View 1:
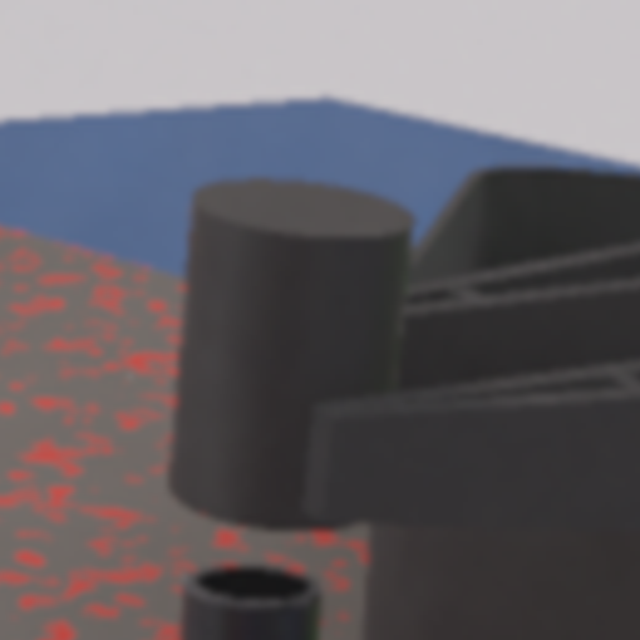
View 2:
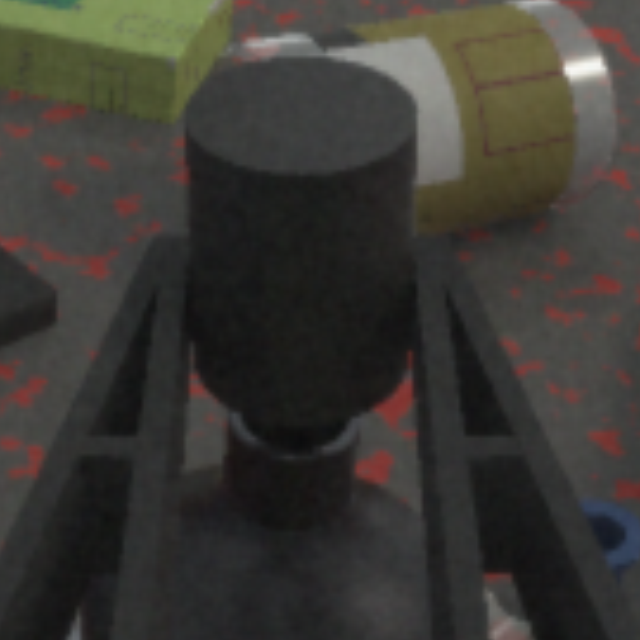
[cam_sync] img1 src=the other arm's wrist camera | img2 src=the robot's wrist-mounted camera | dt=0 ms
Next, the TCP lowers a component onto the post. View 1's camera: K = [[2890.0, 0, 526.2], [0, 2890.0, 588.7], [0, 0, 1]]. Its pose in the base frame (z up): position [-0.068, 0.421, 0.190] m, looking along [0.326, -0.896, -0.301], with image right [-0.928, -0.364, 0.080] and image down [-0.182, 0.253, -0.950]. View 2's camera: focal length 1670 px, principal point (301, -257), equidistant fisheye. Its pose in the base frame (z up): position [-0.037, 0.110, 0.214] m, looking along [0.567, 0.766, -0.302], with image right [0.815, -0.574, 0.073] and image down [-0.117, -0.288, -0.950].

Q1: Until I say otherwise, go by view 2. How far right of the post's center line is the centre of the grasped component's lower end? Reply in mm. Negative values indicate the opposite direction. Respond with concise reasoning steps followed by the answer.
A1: Bottom at (301, 359), post at (294, 413)
Gap along the axis ≈ 7.9 mm
Pushed straight on, it lands at (294, 425)
Its miss has a component of 1.3 px right
Scale that way ≈ 11.02 px/mm
Offset = 1.3 / 11.02 = 0.1 mm
Answer: 0.1

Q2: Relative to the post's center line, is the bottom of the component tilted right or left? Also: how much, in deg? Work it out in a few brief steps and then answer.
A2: Bottom at (301, 359)
20 mm back along its center line: (301, 171)
If it were straight, that would be at (319, 171)
The difference has a component of 17.8 px left
At about 12.2 px/mm, that's 17.8 / 12.2 = 1.5 mm
Its top leans asin(1.5 / 20) = 4° that way, so its bottom points right
Answer: Right, 4°

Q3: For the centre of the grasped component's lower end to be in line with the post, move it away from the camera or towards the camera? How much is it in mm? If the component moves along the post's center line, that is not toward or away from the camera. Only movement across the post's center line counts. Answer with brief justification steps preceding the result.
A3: View 2: bottom at (301, 359), post at (294, 413)
View 1: bottom at (275, 495), post at (253, 583)
Let g be the gap along the axis, d the offset away from view 2's camera, and s the offset to the right in view 2
s ≈ 0.1 mm
In view 2 it looks 4.9 mm out along the axis: 0.76 g + 0.65 d = 4.9
In view 1 it looks 7.8 mm out along the axis: 0.95 g - 0.13 d + 0.27 s = 7.8
Solving: g = 7.9 mm, d = -1.7 mm
Answer: Away, 1.7 mm

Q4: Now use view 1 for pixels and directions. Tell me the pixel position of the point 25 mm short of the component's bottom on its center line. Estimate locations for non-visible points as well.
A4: (303, 216)

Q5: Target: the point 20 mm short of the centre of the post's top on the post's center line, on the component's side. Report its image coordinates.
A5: (265, 361)

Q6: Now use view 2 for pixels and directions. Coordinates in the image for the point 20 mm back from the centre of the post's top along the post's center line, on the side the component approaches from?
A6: (311, 238)

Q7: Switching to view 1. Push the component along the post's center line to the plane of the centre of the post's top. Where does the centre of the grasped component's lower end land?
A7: (270, 581)

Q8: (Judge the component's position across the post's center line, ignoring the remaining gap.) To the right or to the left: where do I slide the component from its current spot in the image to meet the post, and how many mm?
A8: To the left, 1.5 mm

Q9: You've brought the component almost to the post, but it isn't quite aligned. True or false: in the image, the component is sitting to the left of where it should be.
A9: False

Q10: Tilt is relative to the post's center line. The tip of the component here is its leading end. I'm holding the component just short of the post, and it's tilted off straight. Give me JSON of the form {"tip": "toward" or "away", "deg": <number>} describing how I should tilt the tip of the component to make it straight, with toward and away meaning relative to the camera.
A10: {"tip": "toward", "deg": 4}
